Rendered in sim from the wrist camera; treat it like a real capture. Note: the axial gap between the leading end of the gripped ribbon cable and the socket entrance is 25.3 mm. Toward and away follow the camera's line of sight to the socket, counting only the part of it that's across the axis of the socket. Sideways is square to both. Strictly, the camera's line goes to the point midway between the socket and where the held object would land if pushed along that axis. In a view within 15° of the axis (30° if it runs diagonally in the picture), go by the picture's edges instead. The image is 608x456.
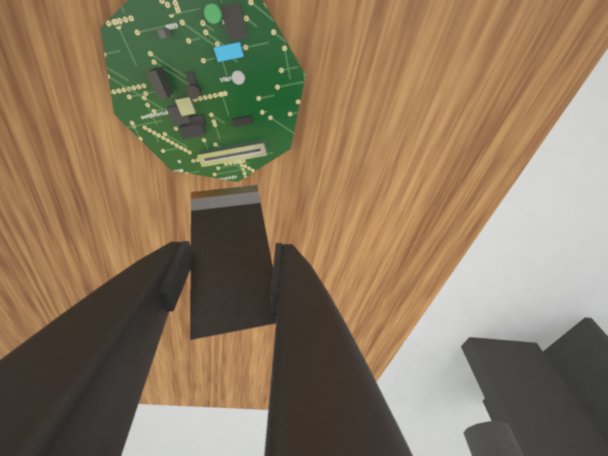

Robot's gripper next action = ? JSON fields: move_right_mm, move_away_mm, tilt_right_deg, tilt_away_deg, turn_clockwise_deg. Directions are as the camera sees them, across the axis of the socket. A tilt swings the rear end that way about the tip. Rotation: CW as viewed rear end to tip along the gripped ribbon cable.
{"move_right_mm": -1.7, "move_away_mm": -2.0, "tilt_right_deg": -16, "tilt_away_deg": -7, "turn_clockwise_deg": -12}
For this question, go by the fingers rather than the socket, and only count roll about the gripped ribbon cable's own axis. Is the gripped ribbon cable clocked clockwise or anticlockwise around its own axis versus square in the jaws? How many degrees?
2° clockwise
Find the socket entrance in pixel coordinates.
[232, 155]
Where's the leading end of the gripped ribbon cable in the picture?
[224, 188]
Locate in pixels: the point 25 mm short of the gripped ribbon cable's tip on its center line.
[229, 238]
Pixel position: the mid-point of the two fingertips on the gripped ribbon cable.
[234, 251]
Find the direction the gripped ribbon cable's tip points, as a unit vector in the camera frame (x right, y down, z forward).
[-0.22, -0.76, 0.61]
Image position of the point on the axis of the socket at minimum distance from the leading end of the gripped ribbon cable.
[222, 183]
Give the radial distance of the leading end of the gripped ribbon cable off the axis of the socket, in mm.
3
